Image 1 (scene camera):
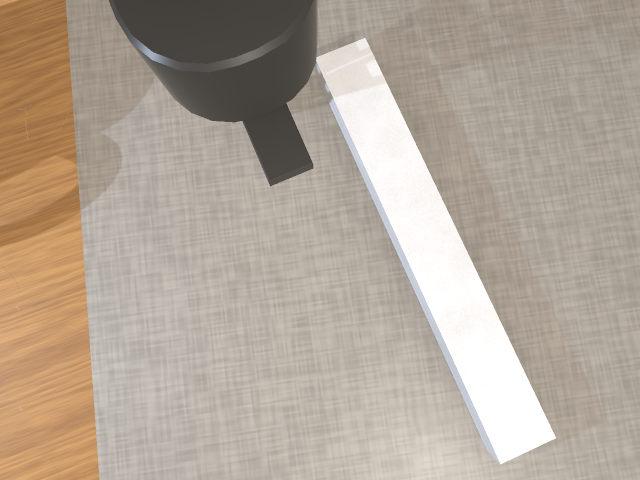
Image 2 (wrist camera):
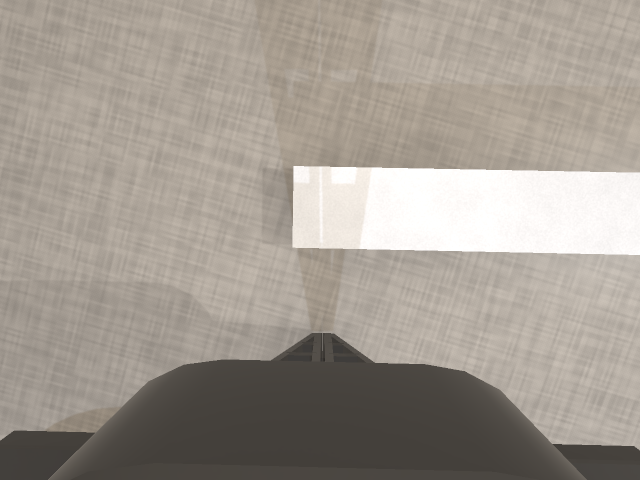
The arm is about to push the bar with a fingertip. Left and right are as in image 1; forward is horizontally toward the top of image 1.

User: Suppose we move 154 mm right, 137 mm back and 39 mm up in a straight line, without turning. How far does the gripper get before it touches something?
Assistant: All the way
